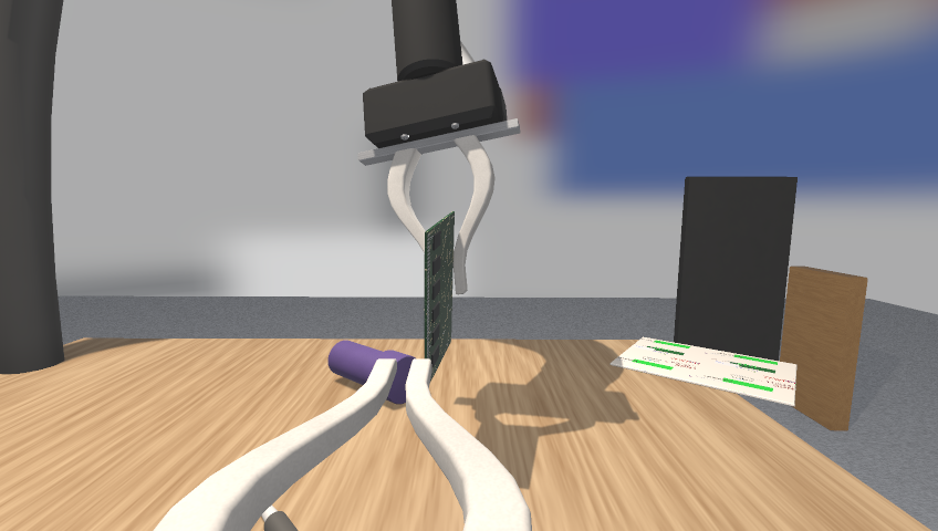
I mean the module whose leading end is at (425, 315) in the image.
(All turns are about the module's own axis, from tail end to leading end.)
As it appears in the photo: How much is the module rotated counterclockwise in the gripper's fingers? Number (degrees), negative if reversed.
-14

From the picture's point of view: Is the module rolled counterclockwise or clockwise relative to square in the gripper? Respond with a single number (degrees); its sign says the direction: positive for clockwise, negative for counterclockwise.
14

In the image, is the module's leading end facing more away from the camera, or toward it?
toward
